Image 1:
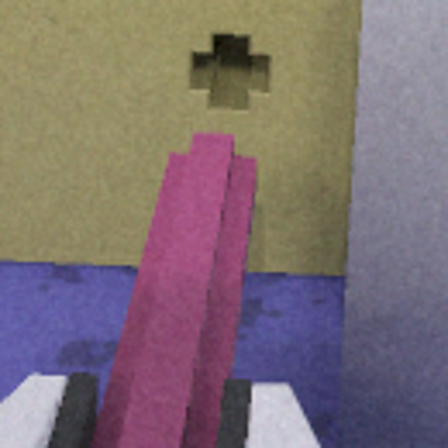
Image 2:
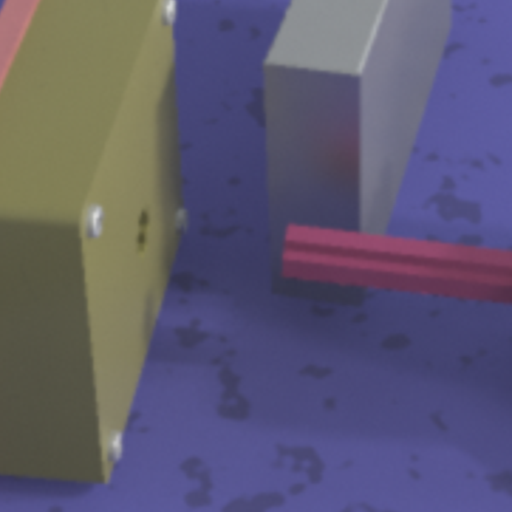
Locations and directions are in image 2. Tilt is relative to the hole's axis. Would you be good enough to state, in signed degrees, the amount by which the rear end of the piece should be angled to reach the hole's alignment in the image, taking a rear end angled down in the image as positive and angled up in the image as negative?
-2°
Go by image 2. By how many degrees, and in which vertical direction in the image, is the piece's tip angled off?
2° up
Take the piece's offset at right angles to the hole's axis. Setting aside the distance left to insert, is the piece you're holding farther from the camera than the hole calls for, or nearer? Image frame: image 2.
Farther
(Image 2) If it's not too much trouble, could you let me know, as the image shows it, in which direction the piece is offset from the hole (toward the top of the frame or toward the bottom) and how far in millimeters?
Toward the bottom of the frame, 1.2 mm
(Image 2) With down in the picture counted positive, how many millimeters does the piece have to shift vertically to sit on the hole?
-1.2 mm
